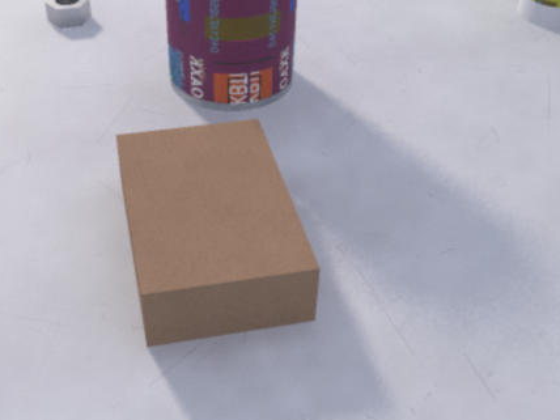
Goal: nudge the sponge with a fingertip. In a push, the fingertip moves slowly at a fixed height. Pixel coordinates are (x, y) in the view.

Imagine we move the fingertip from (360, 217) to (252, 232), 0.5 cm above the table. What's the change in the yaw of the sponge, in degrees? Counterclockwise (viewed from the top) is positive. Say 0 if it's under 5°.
0
